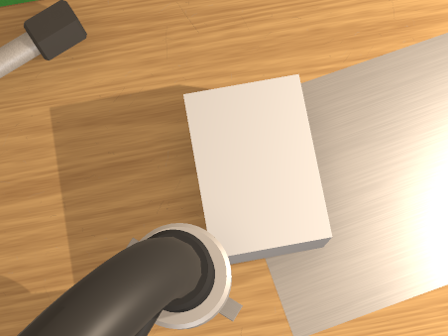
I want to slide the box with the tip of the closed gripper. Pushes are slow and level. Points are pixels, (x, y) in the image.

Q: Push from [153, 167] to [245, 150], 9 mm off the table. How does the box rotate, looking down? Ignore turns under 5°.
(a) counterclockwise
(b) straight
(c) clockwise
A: c
